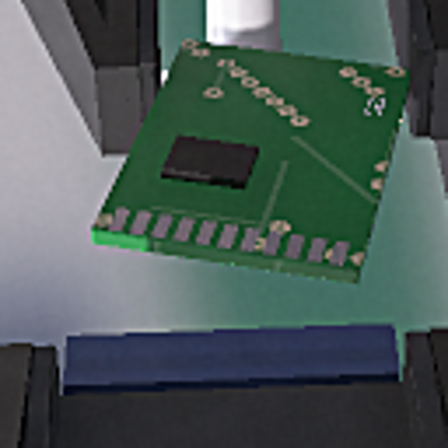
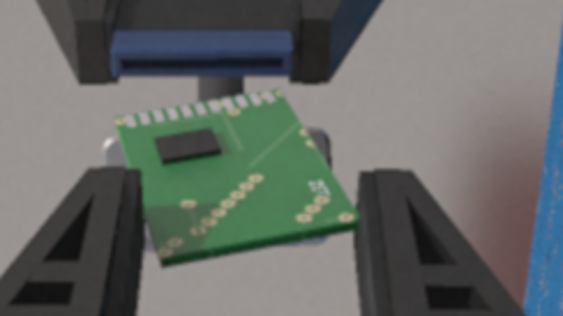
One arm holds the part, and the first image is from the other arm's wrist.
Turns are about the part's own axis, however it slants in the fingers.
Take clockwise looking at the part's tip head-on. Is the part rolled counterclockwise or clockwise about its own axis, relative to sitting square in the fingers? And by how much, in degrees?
Clockwise, 4°
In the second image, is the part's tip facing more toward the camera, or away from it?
Away
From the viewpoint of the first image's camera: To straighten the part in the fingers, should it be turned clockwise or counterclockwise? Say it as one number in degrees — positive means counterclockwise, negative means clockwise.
4
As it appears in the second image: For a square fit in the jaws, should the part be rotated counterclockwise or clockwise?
Clockwise
